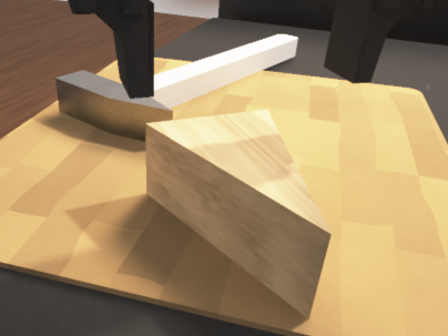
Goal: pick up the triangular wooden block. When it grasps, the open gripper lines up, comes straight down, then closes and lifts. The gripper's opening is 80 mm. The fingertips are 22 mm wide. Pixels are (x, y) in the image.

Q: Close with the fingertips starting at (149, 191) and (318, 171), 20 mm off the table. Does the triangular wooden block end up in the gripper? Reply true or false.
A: true
